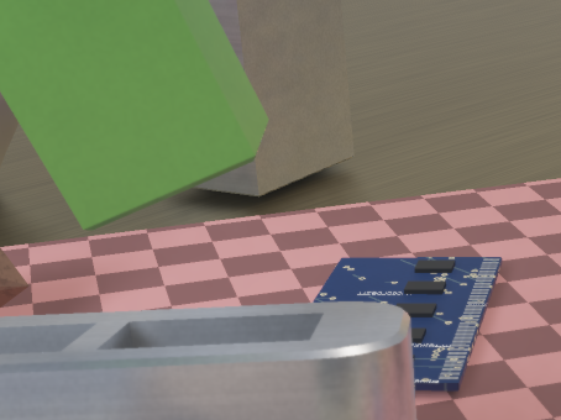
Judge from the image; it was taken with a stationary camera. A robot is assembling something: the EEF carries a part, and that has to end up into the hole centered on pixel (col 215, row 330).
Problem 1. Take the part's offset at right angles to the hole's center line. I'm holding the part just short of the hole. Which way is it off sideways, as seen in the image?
Left.
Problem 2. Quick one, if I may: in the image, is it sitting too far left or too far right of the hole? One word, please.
left
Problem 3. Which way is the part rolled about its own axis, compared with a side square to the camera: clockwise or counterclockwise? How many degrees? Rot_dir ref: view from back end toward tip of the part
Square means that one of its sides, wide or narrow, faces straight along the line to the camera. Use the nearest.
Clockwise, 17°
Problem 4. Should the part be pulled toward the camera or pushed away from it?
pushed
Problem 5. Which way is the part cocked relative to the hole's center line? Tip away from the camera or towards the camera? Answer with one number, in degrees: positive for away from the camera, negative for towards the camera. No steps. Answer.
9
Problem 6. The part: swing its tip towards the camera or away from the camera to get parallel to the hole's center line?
Towards
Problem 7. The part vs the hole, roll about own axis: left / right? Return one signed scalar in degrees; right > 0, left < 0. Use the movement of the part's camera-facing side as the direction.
-2
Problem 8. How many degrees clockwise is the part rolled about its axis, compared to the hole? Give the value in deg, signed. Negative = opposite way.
2
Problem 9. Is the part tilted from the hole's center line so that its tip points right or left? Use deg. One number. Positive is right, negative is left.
23
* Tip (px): (181, 178)
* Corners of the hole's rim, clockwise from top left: (95, 349), (129, 321), (324, 312), (309, 340)
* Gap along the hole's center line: 22.1 mm
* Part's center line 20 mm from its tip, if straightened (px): (163, 9)
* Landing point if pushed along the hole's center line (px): (199, 351)
